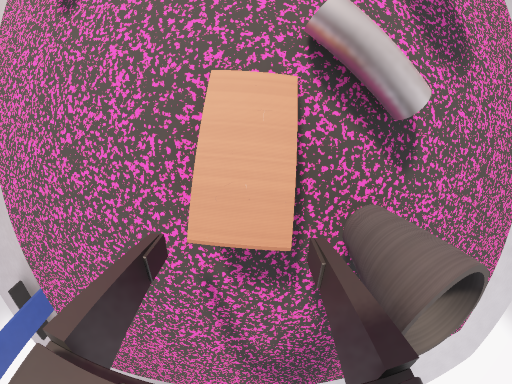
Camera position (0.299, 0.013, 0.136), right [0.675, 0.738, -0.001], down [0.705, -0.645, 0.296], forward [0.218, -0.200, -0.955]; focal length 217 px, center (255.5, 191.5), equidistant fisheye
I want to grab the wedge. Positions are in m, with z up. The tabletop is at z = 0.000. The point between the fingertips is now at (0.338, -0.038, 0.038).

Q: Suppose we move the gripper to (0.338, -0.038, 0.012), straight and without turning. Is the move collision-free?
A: Yes.

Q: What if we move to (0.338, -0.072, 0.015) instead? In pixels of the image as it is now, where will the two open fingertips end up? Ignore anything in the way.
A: (152, 254) and (261, 261)

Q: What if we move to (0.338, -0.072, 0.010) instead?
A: (154, 251) and (261, 257)
